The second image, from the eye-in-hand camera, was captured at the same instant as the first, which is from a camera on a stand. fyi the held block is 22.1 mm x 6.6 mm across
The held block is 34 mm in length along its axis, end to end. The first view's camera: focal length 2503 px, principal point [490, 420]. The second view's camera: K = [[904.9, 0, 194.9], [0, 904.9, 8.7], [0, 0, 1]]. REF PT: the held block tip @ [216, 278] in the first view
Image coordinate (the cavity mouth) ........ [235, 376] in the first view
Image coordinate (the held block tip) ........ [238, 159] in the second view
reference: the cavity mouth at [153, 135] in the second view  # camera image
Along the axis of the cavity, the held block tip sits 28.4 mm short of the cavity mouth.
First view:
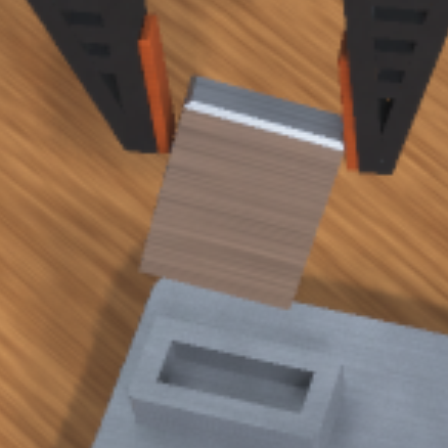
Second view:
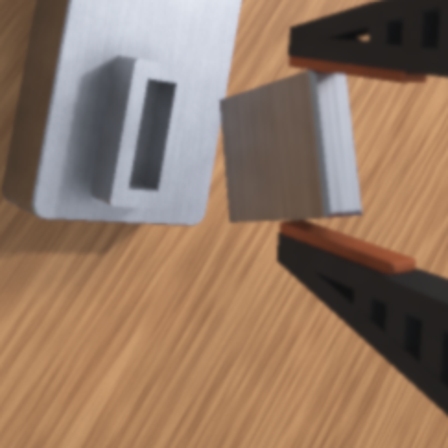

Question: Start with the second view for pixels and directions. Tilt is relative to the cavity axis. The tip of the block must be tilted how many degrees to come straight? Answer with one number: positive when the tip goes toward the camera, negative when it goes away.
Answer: +17°

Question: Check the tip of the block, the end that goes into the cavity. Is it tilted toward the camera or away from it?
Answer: Away from it

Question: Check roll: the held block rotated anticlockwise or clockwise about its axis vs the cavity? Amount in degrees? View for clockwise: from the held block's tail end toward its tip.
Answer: Anticlockwise, 8°

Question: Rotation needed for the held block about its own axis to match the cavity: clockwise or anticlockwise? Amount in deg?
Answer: Clockwise, 8°

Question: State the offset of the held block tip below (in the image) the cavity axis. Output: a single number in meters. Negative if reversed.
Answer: 0.0000

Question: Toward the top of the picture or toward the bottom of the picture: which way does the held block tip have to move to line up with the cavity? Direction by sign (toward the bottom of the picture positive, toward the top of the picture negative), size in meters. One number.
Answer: 0.0000

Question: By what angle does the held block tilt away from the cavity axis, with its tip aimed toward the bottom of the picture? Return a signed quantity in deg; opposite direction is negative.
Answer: 11

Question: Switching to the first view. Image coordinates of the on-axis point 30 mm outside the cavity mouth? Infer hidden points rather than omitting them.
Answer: [215, 271]

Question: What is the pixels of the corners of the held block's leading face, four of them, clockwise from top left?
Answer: [149, 247], [288, 283], [283, 308], [143, 272]

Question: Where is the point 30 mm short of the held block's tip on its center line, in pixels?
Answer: [262, 131]

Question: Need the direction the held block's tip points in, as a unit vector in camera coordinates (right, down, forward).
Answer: [-0.28, 0.62, 0.73]

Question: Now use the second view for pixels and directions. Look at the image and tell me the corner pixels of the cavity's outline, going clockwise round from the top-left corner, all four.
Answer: [147, 78], [177, 82], [158, 191], [128, 189]

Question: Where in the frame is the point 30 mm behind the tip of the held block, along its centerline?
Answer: [323, 144]

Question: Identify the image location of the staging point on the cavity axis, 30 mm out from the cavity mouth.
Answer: [243, 161]

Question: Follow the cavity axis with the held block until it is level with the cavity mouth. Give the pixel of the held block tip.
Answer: [153, 135]

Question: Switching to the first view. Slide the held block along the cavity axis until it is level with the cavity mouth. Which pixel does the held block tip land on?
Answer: [235, 377]
